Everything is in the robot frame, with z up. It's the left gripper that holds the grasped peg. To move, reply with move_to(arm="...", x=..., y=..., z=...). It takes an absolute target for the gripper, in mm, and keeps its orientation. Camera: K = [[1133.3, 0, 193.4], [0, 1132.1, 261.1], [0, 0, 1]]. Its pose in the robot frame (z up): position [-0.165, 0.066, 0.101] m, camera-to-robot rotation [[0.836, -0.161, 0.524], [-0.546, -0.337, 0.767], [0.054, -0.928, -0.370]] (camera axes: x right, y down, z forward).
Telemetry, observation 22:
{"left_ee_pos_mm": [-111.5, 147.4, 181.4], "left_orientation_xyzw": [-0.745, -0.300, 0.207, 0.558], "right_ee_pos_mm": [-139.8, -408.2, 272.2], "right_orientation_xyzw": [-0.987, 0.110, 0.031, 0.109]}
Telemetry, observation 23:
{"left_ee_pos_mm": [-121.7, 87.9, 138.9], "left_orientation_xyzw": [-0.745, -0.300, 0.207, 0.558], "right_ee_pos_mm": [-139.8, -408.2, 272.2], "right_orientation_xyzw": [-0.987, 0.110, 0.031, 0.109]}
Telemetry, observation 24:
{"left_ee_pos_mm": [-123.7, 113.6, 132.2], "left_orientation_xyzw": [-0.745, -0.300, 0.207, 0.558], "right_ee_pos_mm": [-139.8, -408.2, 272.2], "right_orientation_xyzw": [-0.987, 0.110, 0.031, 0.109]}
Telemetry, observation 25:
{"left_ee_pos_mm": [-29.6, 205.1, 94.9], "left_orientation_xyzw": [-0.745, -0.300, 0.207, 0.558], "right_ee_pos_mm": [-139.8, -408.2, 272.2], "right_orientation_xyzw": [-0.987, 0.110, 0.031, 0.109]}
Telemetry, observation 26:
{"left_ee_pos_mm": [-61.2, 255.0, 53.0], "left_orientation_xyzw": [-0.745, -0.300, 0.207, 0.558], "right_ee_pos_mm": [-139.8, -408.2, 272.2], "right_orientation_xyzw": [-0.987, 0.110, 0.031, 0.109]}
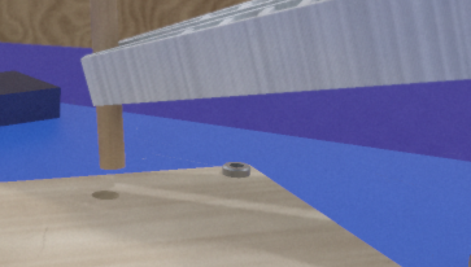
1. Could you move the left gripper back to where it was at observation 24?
move_to(arm="left", x=-123.7, y=113.6, z=132.2)
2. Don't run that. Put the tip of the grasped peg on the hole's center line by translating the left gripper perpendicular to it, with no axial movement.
move_to(arm="left", x=-65.2, y=250.4, z=53.0)
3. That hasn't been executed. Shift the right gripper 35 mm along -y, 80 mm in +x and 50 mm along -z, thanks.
move_to(arm="right", x=-59.8, y=-443.2, z=222.2)
